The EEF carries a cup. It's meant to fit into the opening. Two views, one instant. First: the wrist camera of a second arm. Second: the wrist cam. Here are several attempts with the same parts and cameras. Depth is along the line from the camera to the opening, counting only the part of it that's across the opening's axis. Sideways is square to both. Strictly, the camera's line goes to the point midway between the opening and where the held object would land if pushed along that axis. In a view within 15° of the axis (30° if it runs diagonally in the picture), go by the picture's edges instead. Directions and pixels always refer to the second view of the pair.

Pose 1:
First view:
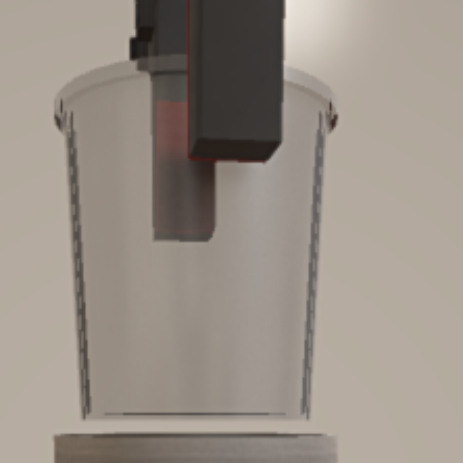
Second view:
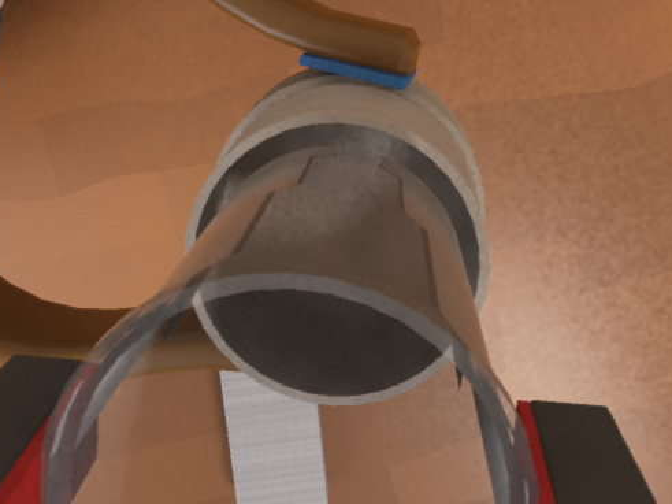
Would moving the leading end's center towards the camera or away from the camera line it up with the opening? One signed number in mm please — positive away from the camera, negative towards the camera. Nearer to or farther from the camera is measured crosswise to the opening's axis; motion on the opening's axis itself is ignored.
0.0
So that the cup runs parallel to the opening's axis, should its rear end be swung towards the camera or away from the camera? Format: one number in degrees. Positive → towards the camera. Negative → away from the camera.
0
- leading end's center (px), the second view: (334, 269)
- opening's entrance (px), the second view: (335, 262)

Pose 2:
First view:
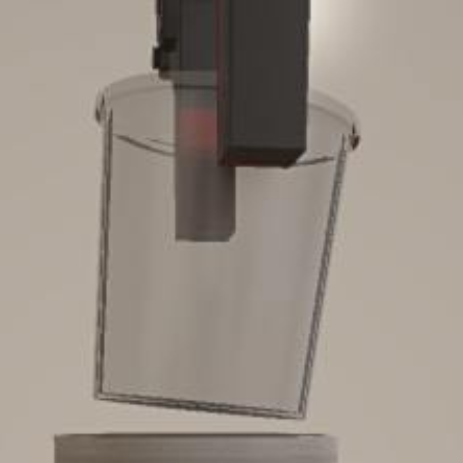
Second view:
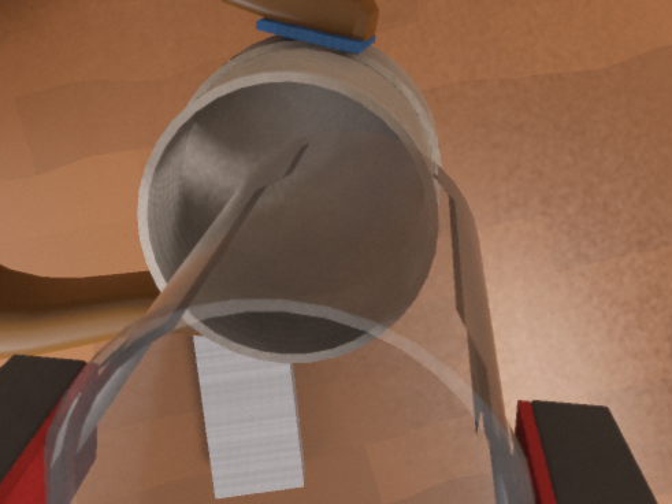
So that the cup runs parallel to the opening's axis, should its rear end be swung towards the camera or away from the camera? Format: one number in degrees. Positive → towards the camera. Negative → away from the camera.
+6
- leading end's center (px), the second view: (350, 251)
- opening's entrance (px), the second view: (286, 220)

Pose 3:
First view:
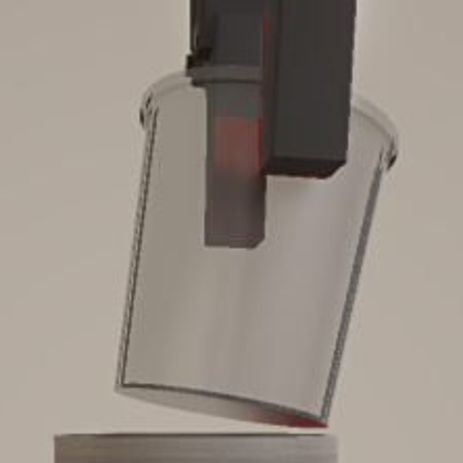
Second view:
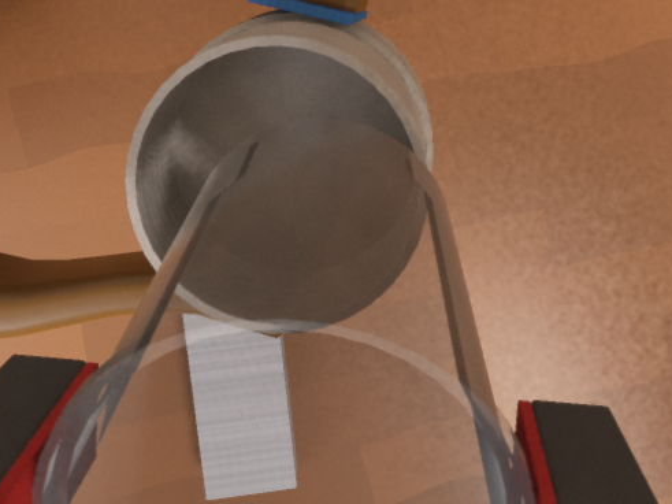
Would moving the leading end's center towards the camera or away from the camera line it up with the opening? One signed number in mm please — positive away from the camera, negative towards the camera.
-3.0
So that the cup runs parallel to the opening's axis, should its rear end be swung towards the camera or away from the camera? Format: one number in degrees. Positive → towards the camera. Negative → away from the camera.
+9
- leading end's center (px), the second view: (322, 236)
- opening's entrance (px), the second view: (276, 187)

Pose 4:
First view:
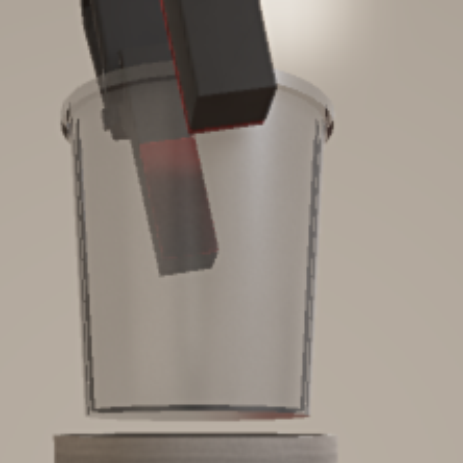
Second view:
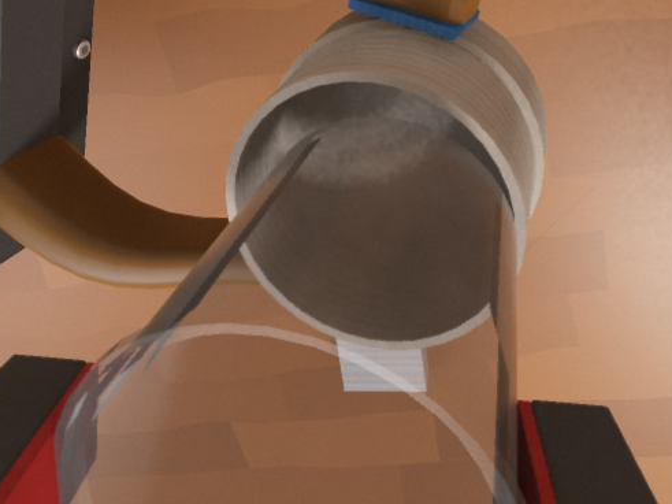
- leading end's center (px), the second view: (385, 236)
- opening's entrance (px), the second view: (368, 217)

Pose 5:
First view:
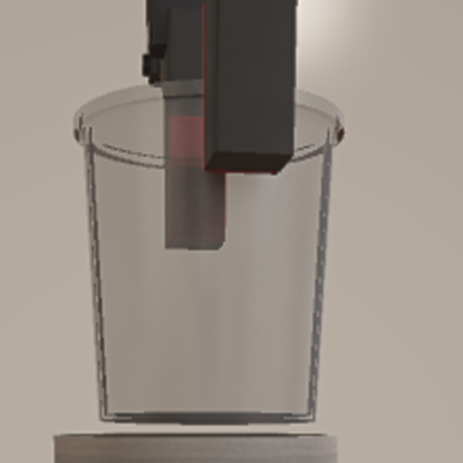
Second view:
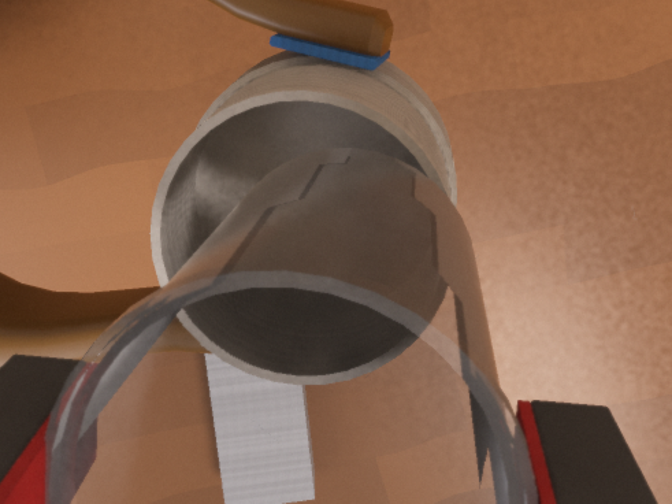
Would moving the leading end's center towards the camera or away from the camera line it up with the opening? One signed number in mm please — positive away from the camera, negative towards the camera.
-1.7
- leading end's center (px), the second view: (348, 272)
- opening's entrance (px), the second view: (301, 241)
